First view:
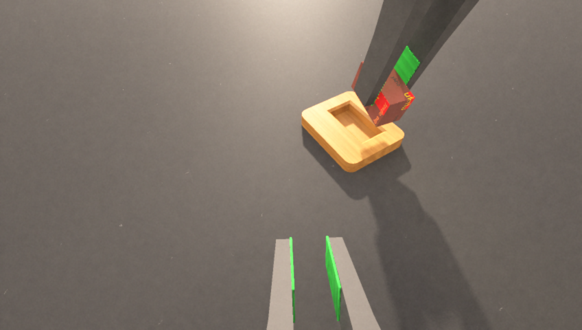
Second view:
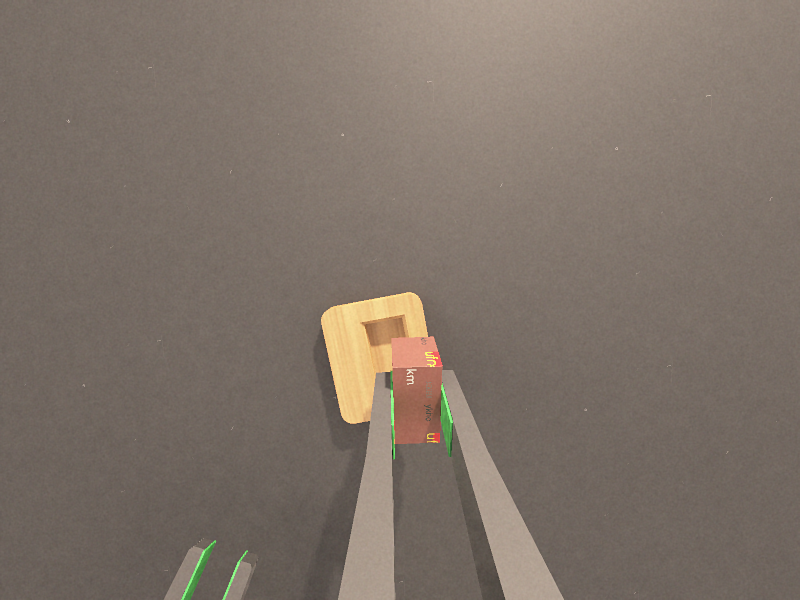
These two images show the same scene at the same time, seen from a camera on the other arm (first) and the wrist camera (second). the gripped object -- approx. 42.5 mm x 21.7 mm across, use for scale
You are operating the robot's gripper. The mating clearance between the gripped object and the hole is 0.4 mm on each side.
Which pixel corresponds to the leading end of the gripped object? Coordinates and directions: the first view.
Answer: (374,103)

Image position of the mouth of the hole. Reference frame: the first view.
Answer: (355,120)

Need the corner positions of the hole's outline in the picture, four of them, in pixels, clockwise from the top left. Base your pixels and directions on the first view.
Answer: (329,110), (349,101), (383,130), (362,141)

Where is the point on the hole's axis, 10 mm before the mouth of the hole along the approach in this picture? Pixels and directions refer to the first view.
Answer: (357,111)

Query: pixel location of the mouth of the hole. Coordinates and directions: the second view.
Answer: (389,357)

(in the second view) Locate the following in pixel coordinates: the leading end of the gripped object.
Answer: (412,372)

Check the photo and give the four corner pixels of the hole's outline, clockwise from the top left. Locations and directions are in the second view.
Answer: (363,325), (402,318), (415,388), (378,395)

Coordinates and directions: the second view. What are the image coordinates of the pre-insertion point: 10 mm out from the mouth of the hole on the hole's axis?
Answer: (389,362)

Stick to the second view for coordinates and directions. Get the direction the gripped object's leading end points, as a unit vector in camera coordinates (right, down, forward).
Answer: [-0.03, -0.33, 0.94]

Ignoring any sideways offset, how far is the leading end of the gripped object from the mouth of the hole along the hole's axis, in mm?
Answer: 17.1 mm

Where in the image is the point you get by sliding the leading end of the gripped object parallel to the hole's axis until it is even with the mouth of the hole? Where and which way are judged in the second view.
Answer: (411,362)

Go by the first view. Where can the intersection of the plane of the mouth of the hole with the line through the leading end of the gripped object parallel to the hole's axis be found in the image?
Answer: (370,118)

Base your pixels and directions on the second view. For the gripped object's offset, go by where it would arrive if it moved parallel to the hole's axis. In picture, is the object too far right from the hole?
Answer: Yes

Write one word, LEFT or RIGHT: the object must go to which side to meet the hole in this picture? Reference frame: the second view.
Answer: LEFT

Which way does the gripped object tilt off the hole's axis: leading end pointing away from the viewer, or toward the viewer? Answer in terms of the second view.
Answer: toward

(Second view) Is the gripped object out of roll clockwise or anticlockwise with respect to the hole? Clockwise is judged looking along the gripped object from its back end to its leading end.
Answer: clockwise

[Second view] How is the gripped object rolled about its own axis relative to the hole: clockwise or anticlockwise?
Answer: clockwise

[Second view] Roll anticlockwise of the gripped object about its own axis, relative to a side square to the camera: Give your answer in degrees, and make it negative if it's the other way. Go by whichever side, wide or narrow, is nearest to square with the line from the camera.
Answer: -6

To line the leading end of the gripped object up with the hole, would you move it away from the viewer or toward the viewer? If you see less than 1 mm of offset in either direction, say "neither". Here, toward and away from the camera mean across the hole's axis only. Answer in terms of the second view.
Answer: toward

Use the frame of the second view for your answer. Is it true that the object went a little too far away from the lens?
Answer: Yes

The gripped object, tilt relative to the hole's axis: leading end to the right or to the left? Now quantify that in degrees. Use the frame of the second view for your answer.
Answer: left, 2°

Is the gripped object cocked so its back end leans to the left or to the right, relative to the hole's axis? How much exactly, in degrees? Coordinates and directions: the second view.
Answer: right, 2°

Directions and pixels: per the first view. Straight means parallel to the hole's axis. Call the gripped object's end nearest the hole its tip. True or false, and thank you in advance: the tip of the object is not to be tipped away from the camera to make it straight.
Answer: True

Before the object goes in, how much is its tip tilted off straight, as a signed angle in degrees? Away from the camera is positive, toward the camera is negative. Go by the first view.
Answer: +9°

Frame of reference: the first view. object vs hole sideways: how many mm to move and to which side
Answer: 11.7 mm, left

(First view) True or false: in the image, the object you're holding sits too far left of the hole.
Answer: False
